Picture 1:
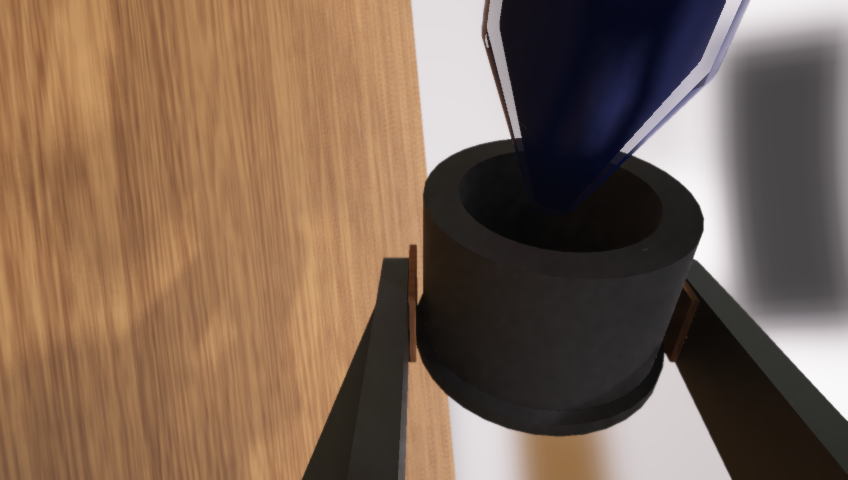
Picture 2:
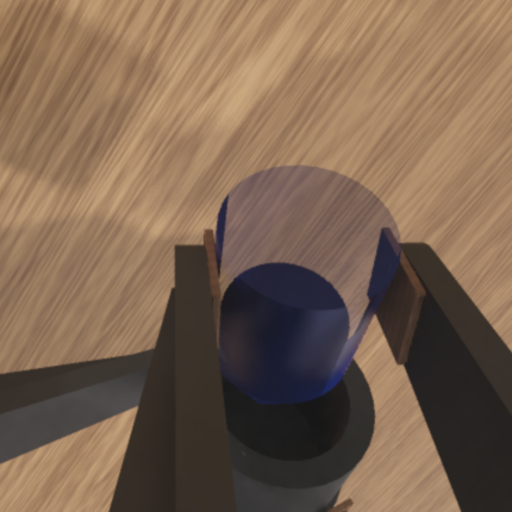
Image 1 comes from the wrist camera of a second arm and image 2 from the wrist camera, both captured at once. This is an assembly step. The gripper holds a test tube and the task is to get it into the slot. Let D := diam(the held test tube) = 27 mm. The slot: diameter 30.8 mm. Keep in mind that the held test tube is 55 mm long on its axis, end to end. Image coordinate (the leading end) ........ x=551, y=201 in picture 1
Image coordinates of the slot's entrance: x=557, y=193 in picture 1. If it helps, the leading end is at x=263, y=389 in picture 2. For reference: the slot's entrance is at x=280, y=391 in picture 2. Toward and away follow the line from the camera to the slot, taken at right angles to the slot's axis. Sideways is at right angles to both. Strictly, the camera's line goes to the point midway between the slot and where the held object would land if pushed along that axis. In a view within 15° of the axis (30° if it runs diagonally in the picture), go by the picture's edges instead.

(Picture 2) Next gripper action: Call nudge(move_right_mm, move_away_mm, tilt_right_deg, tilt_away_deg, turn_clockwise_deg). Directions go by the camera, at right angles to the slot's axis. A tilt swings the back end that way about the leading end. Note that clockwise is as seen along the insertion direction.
nudge(3.5, 1.8, 3, 8, 0)
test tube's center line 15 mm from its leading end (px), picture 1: x=576, y=111
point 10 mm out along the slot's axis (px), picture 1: x=567, y=133
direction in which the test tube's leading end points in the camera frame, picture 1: [-0.04, 0.72, 0.69]
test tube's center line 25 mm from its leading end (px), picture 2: x=279, y=331
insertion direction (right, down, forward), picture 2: [-0.14, 0.70, 0.70]
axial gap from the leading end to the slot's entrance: 0.7 mm
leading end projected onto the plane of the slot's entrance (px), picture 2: x=263, y=391
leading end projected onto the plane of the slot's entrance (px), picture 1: x=550, y=205
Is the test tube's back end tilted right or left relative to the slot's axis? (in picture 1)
right
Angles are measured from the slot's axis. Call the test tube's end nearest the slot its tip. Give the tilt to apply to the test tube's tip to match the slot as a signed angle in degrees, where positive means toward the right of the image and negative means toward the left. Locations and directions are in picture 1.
+5°
